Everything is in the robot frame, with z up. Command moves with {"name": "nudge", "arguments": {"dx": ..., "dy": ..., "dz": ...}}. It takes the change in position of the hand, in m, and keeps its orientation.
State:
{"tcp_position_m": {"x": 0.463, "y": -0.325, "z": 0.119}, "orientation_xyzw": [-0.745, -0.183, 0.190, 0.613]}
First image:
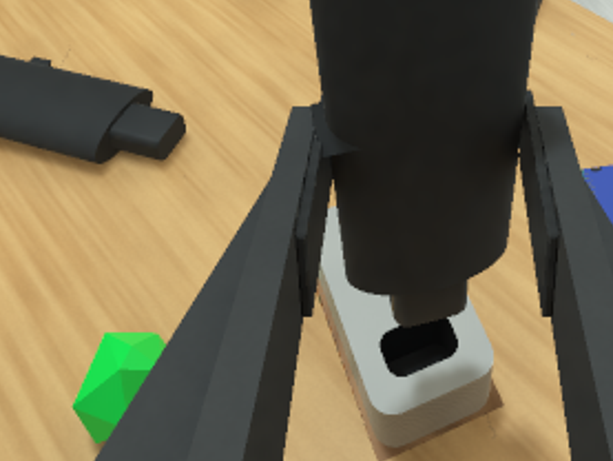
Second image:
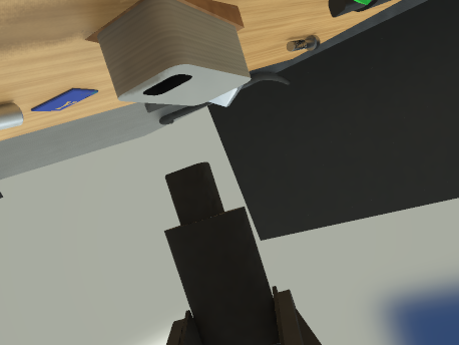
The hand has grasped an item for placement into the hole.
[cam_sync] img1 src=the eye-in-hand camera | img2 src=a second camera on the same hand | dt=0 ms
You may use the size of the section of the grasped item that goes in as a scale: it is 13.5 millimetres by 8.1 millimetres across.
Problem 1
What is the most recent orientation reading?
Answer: [-0.745, -0.183, 0.190, 0.613]
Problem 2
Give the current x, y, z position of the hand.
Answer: {"x": 0.463, "y": -0.325, "z": 0.119}
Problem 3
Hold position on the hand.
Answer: {"name": "nudge", "arguments": {"dx": 0.000, "dy": 0.000, "dz": 0.000}}
